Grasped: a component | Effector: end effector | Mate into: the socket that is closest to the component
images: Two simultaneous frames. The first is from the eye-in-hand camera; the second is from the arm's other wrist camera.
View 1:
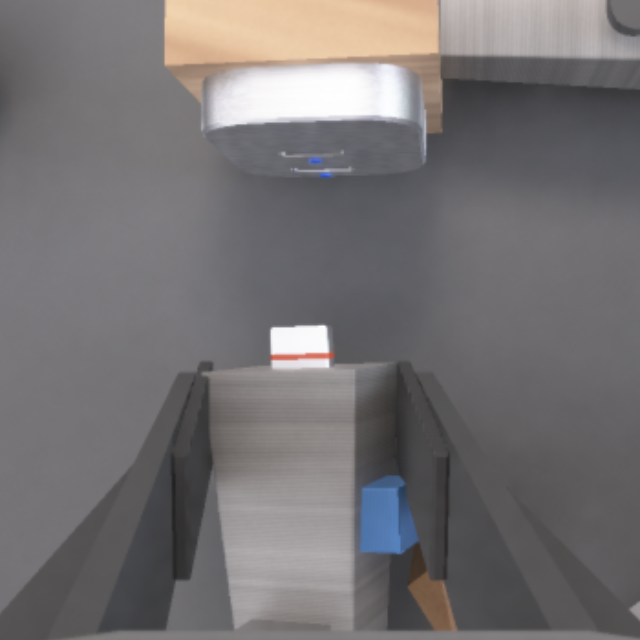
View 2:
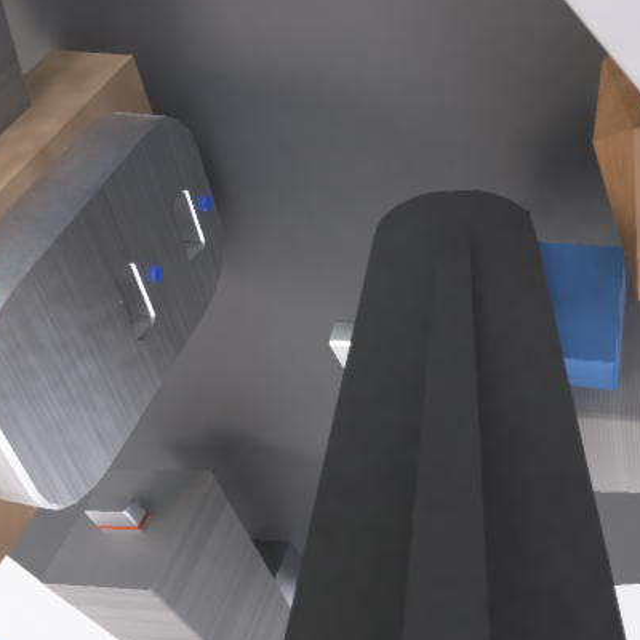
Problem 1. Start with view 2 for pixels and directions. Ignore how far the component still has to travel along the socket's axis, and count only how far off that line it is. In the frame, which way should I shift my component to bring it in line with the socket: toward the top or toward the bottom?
top
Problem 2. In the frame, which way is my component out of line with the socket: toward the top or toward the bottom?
bottom
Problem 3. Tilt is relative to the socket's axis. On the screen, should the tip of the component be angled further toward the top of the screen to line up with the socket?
Yes
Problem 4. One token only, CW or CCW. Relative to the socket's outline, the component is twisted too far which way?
CCW
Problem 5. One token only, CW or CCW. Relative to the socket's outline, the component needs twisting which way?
CW
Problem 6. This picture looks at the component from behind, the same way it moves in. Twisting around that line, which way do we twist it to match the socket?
Clockwise.
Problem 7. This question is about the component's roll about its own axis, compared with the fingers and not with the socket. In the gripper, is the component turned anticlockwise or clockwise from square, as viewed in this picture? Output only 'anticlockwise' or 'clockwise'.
anticlockwise
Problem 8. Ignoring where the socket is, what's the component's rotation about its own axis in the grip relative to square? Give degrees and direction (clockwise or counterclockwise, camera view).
23° counterclockwise
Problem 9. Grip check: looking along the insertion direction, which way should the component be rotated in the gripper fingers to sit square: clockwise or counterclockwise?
Clockwise
